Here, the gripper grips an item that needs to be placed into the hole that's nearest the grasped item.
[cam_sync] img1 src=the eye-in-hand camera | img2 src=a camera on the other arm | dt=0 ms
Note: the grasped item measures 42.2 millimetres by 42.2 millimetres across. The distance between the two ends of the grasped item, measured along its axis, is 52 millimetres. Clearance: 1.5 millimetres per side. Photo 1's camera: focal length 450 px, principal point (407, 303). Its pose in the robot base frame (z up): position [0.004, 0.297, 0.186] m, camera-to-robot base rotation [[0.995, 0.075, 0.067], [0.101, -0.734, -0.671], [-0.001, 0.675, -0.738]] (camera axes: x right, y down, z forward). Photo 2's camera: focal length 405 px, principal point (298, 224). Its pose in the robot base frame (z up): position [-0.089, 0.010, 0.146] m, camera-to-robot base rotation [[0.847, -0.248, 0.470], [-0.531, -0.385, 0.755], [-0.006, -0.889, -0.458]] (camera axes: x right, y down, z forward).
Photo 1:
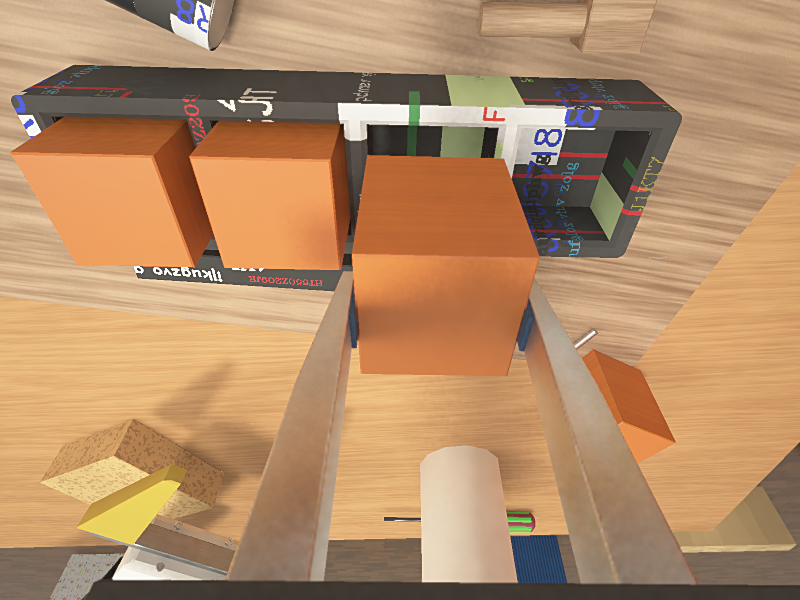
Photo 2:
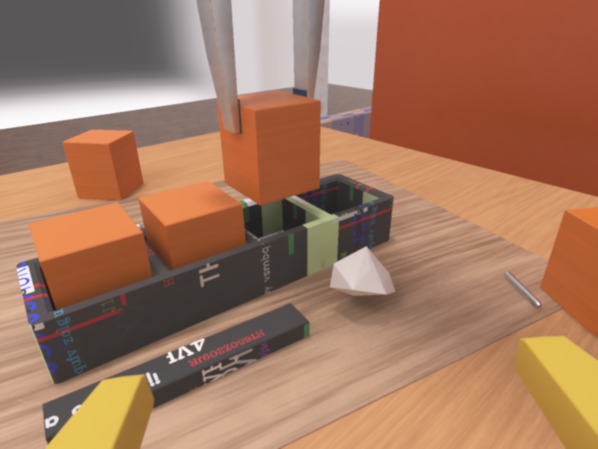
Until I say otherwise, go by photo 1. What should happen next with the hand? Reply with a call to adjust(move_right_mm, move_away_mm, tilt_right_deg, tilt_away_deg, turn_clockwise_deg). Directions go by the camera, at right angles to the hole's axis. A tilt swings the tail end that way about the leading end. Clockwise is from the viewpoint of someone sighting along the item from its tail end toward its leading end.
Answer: adjust(-0.2, 0.0, 0, 0, 0)

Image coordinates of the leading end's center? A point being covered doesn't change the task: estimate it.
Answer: (431, 215)

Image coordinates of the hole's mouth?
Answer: (429, 189)

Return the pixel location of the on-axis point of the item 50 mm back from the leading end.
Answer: (439, 317)

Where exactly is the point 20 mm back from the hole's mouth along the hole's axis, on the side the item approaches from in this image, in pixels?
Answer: (431, 217)

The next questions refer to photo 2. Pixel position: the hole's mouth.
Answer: (272, 213)

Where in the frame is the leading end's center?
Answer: (271, 186)

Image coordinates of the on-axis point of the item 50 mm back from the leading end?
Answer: (268, 103)

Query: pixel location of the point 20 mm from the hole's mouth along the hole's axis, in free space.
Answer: (271, 184)

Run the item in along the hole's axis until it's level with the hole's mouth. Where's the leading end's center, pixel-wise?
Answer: (272, 213)

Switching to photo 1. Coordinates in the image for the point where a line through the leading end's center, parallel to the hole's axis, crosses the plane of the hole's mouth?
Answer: (429, 189)
